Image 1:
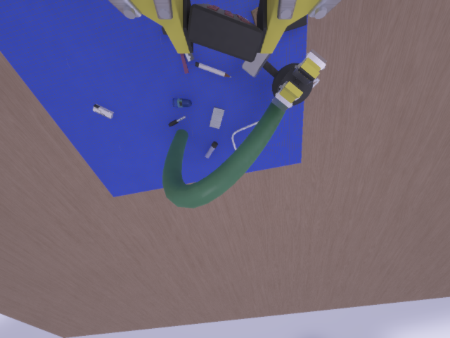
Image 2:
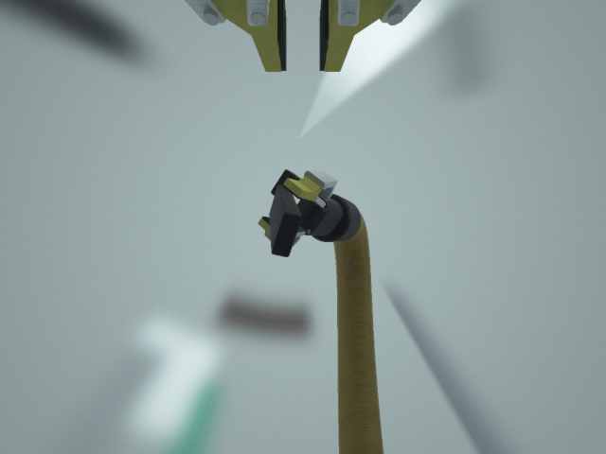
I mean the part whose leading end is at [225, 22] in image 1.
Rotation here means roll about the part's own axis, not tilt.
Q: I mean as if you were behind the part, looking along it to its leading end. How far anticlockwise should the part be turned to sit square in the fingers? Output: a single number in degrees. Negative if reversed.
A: +16
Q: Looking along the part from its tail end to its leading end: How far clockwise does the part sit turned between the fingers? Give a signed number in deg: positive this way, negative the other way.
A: +16
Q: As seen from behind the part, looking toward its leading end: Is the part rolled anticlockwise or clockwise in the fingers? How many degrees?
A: Clockwise, 16 deg
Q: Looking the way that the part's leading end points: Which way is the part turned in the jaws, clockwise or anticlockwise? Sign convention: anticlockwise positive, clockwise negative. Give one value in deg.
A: -16
